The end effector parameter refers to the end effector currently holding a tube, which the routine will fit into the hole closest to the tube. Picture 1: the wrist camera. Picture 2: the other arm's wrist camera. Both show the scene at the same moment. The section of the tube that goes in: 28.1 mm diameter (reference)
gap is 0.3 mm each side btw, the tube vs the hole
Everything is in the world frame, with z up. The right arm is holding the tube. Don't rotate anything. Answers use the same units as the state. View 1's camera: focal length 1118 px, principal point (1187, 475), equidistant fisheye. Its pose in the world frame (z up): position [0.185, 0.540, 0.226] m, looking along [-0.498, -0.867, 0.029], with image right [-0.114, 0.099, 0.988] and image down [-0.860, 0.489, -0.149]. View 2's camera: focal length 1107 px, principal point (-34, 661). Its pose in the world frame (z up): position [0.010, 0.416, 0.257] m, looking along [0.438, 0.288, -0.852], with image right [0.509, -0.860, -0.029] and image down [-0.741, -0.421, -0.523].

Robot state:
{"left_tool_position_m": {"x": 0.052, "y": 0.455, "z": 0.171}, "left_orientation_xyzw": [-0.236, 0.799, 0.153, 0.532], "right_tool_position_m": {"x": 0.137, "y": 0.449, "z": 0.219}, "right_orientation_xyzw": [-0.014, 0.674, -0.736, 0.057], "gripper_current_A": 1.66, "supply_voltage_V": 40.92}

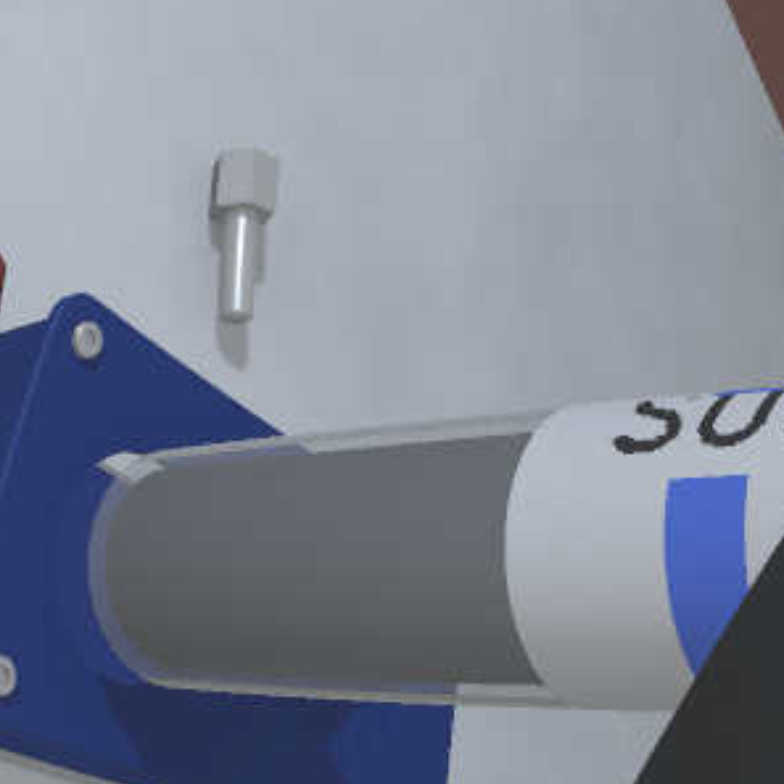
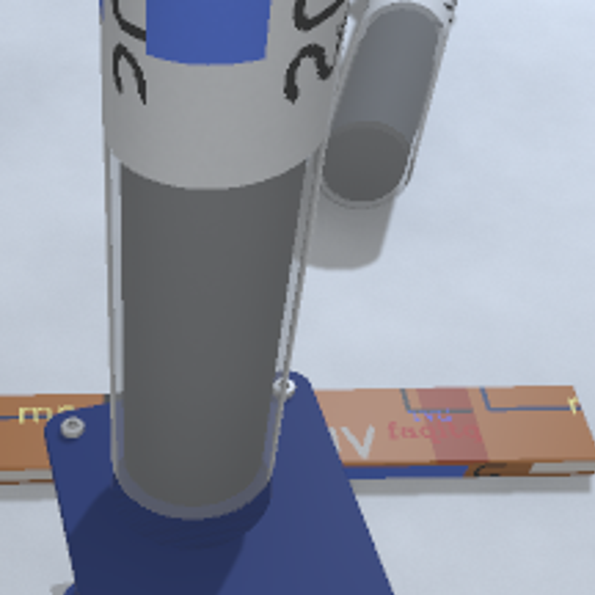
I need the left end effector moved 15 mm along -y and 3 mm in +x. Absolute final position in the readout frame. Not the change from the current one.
{"x": 0.055, "y": 0.440, "z": 0.171}

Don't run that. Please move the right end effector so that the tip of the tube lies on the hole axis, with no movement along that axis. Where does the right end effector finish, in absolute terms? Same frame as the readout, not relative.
{"x": 0.137, "y": 0.449, "z": 0.219}
